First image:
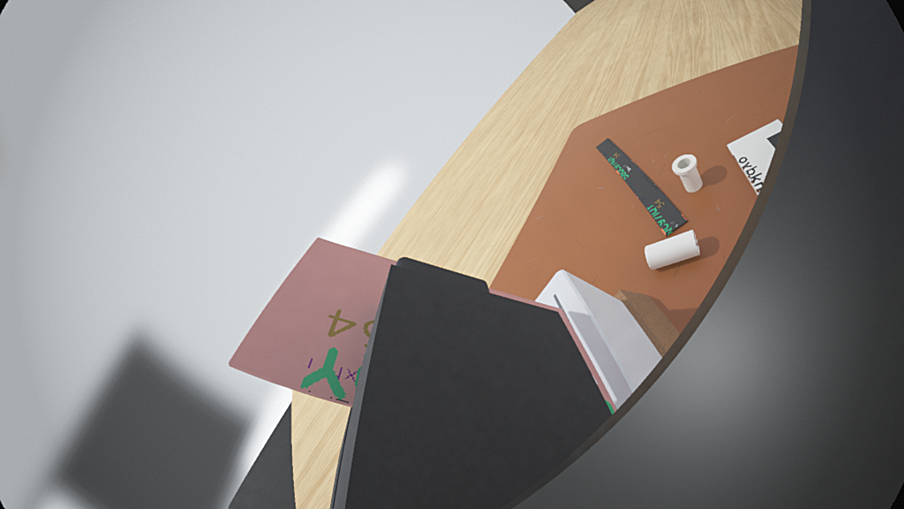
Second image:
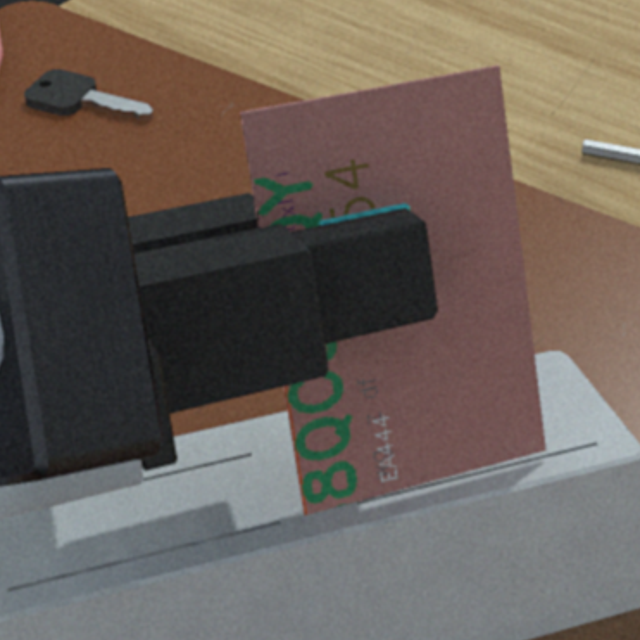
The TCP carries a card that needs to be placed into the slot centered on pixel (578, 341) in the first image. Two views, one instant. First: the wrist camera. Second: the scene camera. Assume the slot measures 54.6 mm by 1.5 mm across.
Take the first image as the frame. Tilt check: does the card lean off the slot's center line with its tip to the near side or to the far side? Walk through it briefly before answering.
If it were straight, the card would be seen about 45° from end-on
It's seen about 49° from end-on
Its back end leans 49 - 45 = 4° to the far side, so its tip points to the near side
Answer: near side
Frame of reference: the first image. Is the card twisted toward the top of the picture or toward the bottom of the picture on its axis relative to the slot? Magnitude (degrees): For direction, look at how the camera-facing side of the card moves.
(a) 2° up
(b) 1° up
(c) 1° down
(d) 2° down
a
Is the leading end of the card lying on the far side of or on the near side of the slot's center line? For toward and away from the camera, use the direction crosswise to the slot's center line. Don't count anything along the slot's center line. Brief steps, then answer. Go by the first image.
The first image: tip at (591, 361), slot at (578, 341)
The second image: tip at (428, 482), slot at (479, 472)
Let g be the gap along the axis, d the offset away from the first image's camera, and s the offset downward in the first image
s ≈ 4.5 mm
In the first image it looks -6.1 mm out along the axis: 0.74 g + 0.67 d - 0.02 s = -6.1
In the second image it looks -11.1 mm across the axis (right is positive): 0.69 d - 0.73 s = -11.1
Solving: g = 2.1 mm, d = -11.3 mm
Answer: near side
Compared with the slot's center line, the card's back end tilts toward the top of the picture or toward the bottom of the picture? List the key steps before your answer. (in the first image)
Tip at (591, 361)
50 mm back along its center line: (427, 326)
If it were straight, that would be at (439, 305)
The difference has a component of 25.2 px toward the bottom of the picture
At about 4.3 px/mm, that's 25.2 / 4.3 = 5.9 mm
Its back end leans asin(5.9 / 50) = 7° that way, so its tip points toward the top of the picture
Answer: down
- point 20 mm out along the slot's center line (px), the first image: (532, 323)
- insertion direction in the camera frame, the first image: [0.88, 0.40, 0.25]
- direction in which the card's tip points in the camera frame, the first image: [0.94, 0.29, 0.19]
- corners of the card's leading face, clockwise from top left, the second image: (310, 512), (539, 451), (540, 452), (311, 514)
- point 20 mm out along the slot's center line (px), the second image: (472, 391)
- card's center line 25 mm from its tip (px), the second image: (412, 372)
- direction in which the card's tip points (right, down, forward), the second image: [0.10, 0.96, 0.24]
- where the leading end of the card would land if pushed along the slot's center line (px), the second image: (428, 490)
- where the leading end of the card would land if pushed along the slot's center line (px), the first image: (595, 363)
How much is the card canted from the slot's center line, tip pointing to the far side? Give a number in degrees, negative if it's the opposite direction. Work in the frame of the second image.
-7
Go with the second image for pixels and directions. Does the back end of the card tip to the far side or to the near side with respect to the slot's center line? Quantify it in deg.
7° to the far side
